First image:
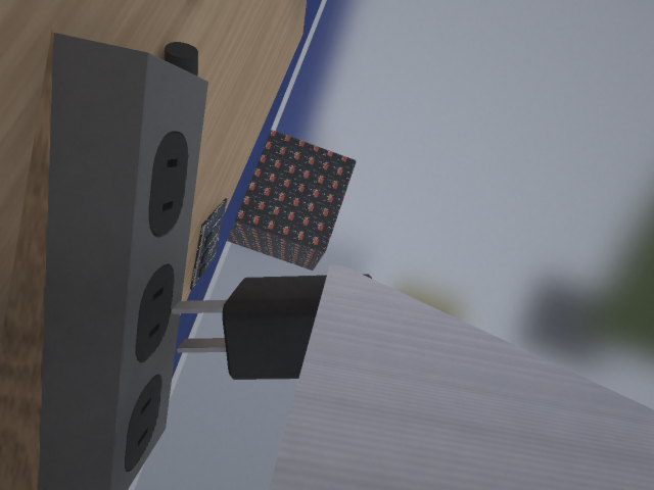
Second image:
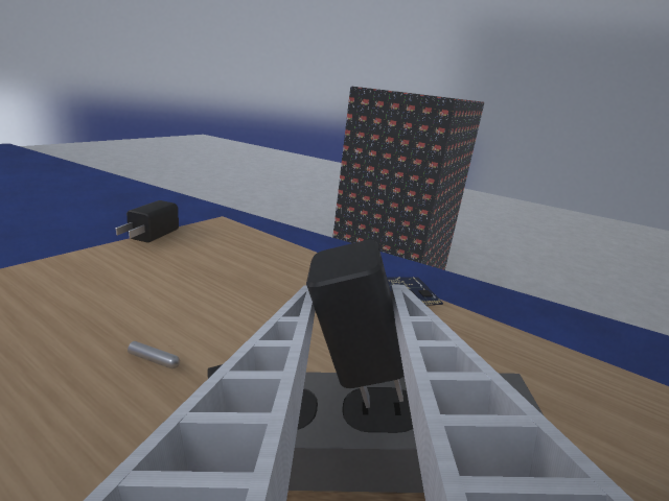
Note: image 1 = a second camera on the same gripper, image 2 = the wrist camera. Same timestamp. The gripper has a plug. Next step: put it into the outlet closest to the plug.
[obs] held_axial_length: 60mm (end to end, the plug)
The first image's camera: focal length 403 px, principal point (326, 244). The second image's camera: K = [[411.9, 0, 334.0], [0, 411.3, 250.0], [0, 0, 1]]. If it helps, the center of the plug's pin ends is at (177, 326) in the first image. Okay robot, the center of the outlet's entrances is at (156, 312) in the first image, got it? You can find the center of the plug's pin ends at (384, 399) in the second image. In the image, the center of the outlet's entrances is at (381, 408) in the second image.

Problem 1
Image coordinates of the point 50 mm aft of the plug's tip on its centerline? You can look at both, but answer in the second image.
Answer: (350, 285)
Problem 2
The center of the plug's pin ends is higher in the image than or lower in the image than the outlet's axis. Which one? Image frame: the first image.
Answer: lower
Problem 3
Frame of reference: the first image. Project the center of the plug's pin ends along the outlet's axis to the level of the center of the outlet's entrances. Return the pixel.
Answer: (148, 320)
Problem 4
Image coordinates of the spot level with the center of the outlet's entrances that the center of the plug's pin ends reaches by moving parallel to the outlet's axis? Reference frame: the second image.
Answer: (383, 417)
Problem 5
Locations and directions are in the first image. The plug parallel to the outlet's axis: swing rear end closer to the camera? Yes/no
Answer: no
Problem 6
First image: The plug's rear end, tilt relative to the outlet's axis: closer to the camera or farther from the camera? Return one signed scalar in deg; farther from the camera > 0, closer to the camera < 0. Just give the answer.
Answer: -7
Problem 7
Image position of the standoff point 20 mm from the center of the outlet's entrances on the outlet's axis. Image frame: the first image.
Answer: (218, 324)
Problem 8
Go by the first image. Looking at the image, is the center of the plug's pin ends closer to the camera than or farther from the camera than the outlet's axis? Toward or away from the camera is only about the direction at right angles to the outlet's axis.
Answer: closer
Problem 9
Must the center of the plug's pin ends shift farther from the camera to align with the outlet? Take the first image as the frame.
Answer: yes
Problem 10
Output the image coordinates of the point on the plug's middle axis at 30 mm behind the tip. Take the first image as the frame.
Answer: (275, 324)
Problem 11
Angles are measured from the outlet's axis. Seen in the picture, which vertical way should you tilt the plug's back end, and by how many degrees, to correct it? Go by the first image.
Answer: Down, 12°
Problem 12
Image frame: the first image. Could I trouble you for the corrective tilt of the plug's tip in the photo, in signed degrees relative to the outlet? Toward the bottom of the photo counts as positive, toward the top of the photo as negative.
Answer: -12°
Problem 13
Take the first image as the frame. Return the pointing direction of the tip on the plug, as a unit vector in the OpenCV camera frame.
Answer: [-1.00, 0.03, 0.05]
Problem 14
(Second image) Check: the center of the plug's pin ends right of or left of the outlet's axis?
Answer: right
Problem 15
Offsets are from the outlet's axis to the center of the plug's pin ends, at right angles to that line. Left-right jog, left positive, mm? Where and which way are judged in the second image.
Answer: 1.1 mm
